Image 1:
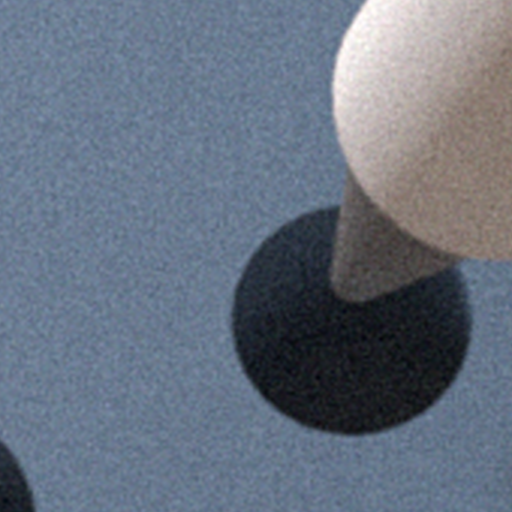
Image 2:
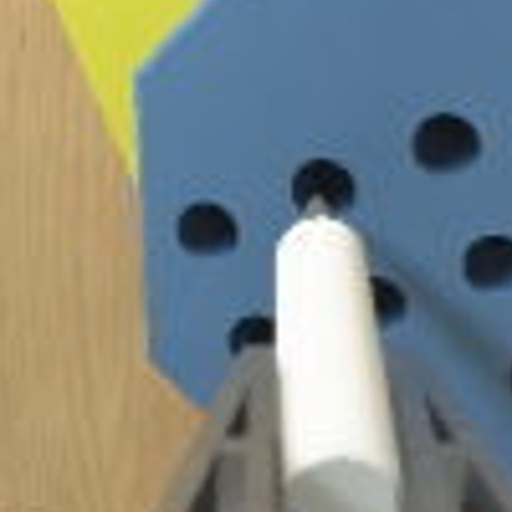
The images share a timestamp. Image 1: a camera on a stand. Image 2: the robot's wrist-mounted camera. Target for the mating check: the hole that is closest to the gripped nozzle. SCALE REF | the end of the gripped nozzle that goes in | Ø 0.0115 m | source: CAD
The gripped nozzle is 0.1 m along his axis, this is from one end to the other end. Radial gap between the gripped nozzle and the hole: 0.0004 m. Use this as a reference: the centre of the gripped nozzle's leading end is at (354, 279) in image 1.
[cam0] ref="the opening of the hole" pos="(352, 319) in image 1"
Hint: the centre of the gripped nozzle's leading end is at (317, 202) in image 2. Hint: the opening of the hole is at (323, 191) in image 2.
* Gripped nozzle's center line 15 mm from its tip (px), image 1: (423, 192)
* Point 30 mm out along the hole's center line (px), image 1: (343, 141)
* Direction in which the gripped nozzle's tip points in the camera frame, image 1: [-0.31, 0.24, 0.92]
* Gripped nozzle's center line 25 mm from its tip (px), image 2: (320, 253)
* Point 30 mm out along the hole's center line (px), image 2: (287, 247)
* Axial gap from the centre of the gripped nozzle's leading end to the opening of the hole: 7 mm
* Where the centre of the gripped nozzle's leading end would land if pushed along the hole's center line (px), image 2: (324, 190)
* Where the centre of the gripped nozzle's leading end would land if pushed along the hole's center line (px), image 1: (356, 317)
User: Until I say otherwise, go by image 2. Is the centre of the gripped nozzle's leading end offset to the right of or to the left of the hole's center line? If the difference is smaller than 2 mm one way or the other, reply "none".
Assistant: none
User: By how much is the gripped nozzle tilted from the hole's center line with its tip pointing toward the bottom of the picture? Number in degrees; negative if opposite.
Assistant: 0
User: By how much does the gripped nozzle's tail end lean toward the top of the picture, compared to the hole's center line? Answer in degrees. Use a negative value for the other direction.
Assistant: 0
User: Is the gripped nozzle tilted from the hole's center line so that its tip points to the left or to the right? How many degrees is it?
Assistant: 13 degrees left
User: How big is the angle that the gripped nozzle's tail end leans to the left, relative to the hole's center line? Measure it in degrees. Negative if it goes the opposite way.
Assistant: -13
